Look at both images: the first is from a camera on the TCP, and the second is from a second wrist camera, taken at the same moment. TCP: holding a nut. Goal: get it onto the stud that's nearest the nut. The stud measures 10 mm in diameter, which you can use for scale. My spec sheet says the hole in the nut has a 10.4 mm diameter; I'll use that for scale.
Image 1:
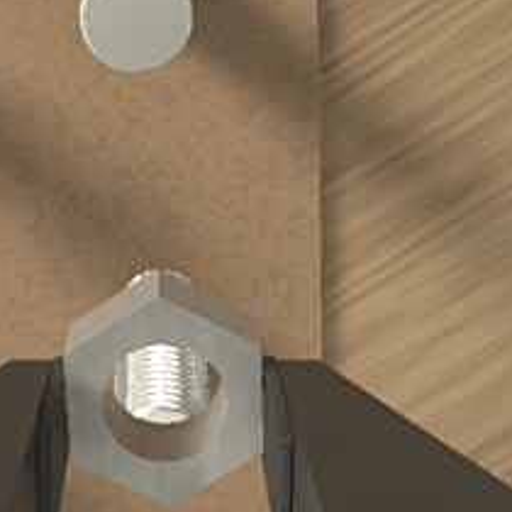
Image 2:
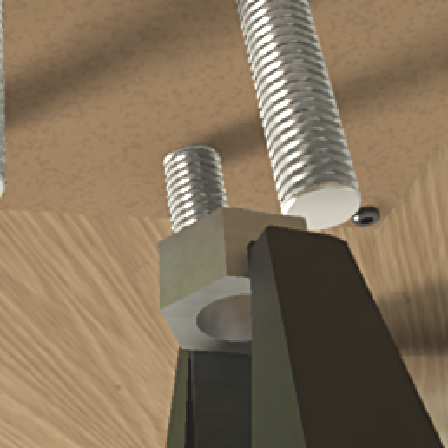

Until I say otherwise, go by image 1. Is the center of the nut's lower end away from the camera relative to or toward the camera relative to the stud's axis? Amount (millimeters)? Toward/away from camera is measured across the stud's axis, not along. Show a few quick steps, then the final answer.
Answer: Image 1: leading end at (164, 368), stud at (161, 452)
Image 2: leading end at (239, 250), stud at (322, 209)
Let g be the gap along the axis, d the offset away from image 1's camera, and s the offset to the right in image 1
s ≈ 0.3 mm
In image 1 it looks -7.3 mm out along the axis: 0.48 g + 0.88 d = -7.3
In image 2 it looks 2.2 mm out along the axis: 0.85 g + 0.28 d - 0.44 s = 2.2
Solving: g = 6.7 mm, d = -11.9 mm
Final answer: Toward, 11.9 mm
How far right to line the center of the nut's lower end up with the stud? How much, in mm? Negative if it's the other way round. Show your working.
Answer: Leading end at (164, 368), stud at (161, 452)
Gap along the axis ≈ 6.7 mm
Pushed straight on, it lands at (164, 337)
Its miss has a component of 3.6 px right
Scale that way ≈ 10.57 px/mm
Offset = 3.6 / 10.57 = 0.3 mm
Final answer: -0.3
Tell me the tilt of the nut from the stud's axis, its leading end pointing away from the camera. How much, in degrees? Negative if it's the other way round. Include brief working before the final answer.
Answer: If it were straight, the nut would be seen about 25° from end-on
It's seen about 20° from end-on
Its rear end leans 25 - 20 = 5° toward the camera, so its leading end points away from the camera
Final answer: 5
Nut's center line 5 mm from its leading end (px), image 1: (164, 388)
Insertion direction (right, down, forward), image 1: [-0.01, -0.33, 0.94]
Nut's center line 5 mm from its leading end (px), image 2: (242, 289)
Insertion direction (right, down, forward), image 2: [-0.16, -0.81, 0.57]
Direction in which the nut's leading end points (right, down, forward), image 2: [-0.07, -0.80, 0.60]
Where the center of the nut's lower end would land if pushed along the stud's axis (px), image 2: (230, 199)
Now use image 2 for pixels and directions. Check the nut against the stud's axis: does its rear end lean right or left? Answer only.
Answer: Left
